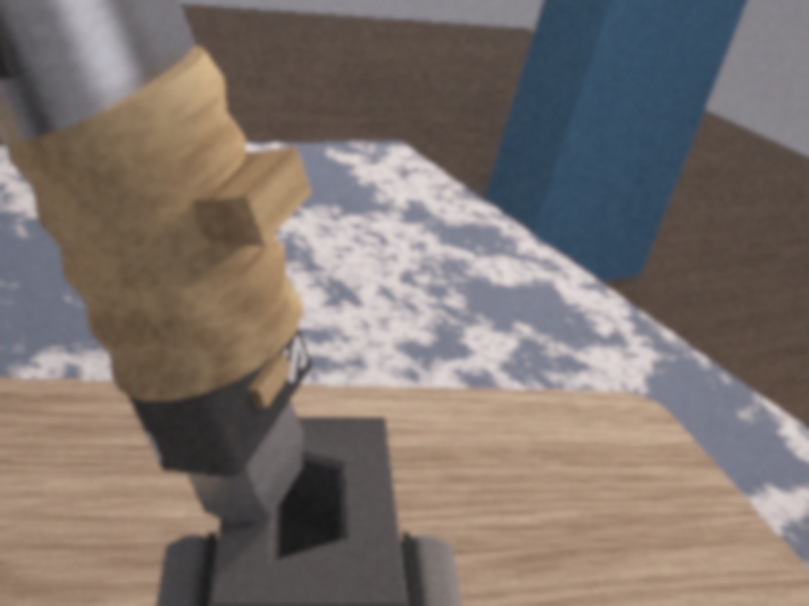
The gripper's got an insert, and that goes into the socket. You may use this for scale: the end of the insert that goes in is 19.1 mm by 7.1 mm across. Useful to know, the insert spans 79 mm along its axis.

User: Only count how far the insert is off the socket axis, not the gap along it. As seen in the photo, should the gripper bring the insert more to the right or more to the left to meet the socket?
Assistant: It should bring it more to the right.
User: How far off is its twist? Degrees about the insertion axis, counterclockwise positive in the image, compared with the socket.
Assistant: -26
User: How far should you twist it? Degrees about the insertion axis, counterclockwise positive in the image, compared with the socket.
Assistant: +26
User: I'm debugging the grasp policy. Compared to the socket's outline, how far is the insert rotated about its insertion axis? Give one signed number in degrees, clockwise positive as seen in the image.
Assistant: 26°
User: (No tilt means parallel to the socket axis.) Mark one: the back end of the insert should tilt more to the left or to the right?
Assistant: right
